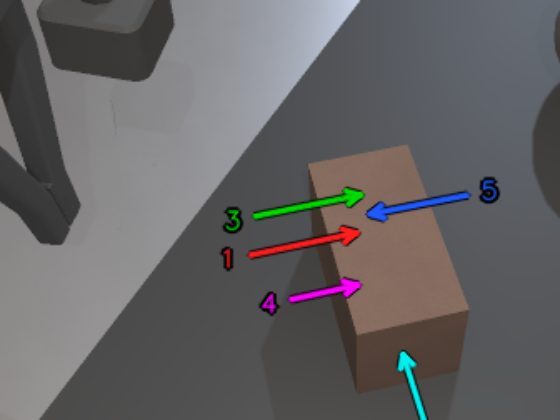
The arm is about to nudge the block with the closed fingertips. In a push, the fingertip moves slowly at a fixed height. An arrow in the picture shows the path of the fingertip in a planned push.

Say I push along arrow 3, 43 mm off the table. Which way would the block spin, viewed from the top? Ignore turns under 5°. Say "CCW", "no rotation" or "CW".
CW
